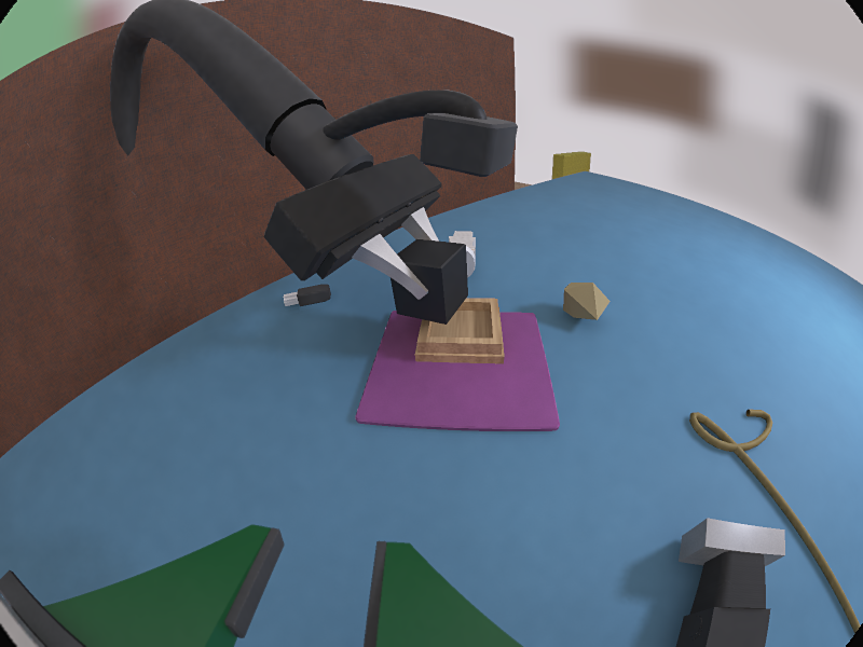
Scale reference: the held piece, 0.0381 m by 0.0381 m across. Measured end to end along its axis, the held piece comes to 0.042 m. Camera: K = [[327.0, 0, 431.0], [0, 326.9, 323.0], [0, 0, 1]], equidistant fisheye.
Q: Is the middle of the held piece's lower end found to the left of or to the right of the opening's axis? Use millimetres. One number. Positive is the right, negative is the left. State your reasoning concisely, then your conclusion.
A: Lower end at (433, 305), opening at (461, 318)
Gap along the axis ≈ 11.1 mm
Pushed straight in, it lands at (434, 318)
Its miss has a component of 26.7 px to the left
Scale that way ≈ 1.37 px/mm
Offset = 26.7 / 1.37 = 19.5 mm
Answer: -19.5
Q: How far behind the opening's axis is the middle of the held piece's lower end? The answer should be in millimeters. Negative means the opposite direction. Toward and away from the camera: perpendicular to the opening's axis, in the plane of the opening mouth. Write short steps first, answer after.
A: Lower end at (433, 305), opening at (461, 318)
Gap along the axis ≈ 11.1 mm
Pushed straight in, it lands at (434, 318)
Its miss has a component of 1.1 px away from the viewer
Scale that way ≈ 0.79 px/mm
Offset = 1.1 / 0.79 = 1.4 mm
Answer: 1.4
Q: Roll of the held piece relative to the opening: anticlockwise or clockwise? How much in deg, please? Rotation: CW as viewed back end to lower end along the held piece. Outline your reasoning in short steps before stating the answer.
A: Across its lower end, its midline runs from (411, 301) to (456, 309)
Matched to the opening, that would run from (408, 305) to (458, 304)
So it's rolled about 21° clockwise
Answer: Clockwise, 21°
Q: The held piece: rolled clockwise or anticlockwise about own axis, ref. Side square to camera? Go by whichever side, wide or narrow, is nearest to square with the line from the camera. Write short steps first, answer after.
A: Across its lower end, its midline runs from (411, 301) to (456, 309)
Square to the camera, that would run from (408, 308) to (458, 302)
So it's rolled about 30° clockwise
Answer: Clockwise
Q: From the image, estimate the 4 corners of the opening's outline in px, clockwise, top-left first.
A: (433, 301), (490, 302), (493, 338), (427, 336)
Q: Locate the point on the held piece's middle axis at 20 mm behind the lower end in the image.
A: (430, 280)
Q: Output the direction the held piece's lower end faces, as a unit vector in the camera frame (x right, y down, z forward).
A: [0.09, 0.81, 0.58]
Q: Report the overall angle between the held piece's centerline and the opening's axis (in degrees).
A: 2°
